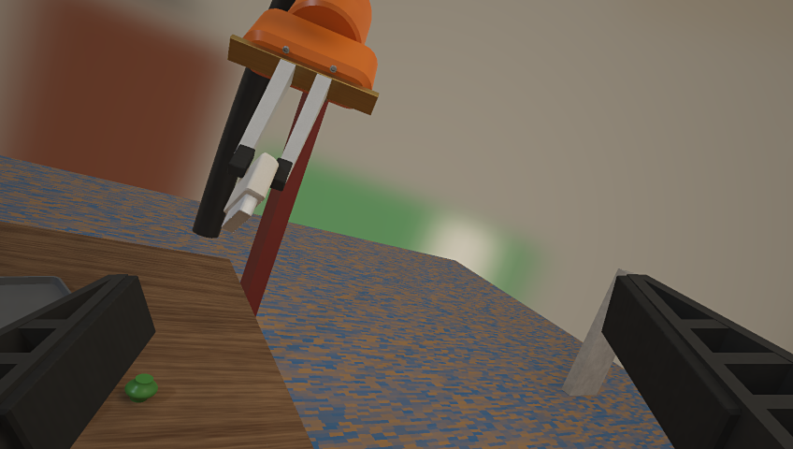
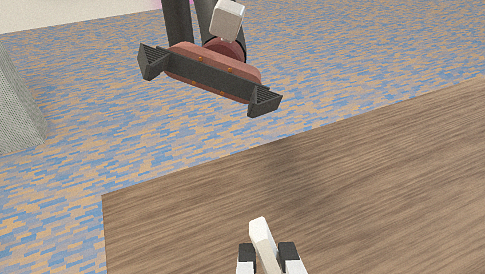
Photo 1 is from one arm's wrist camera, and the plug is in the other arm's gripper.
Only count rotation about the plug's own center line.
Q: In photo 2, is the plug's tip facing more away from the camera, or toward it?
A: Away
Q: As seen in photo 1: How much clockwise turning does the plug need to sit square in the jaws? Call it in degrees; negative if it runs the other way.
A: -21
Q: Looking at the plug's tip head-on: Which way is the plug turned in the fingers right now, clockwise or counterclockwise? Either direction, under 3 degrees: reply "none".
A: Clockwise
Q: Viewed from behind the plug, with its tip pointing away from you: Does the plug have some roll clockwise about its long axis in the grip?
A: No
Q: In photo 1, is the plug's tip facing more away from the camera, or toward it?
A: Toward
